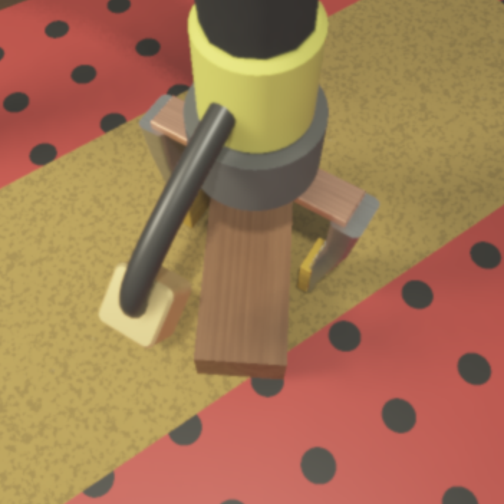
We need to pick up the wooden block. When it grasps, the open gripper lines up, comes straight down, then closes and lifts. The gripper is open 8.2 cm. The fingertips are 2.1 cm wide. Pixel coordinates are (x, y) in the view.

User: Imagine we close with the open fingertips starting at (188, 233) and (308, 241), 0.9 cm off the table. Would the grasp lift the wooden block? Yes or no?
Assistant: Yes
